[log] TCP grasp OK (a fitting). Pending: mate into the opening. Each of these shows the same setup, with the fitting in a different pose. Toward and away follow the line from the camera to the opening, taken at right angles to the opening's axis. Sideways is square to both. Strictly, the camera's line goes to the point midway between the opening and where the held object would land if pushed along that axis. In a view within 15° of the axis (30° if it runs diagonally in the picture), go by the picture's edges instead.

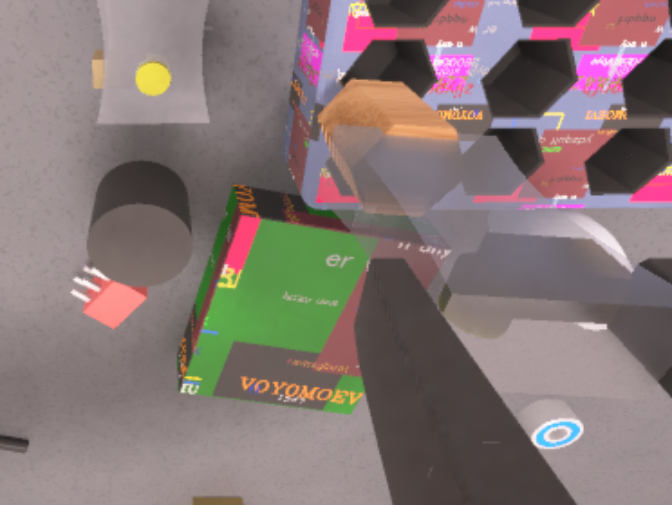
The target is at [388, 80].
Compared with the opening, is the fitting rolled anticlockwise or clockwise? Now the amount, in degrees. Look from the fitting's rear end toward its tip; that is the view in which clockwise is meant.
5 degrees clockwise

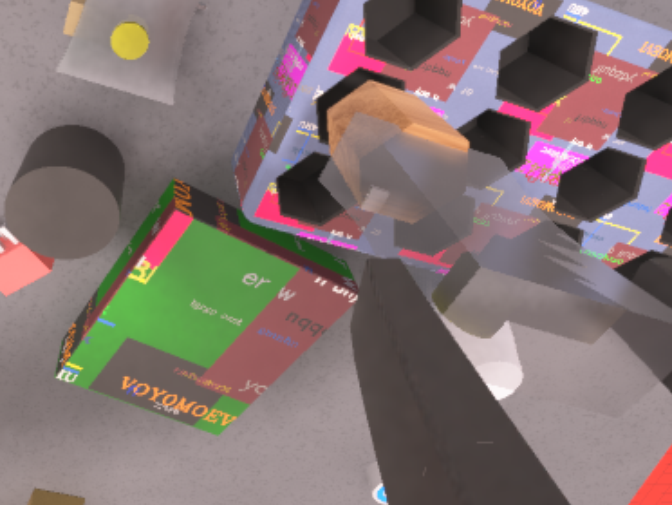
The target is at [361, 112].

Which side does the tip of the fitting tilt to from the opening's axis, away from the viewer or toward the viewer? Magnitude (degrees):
2 degrees away

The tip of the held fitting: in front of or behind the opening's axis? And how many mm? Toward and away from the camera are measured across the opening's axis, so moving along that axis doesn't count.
0.1 mm behind

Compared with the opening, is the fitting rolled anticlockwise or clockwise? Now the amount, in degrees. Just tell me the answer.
0 degrees
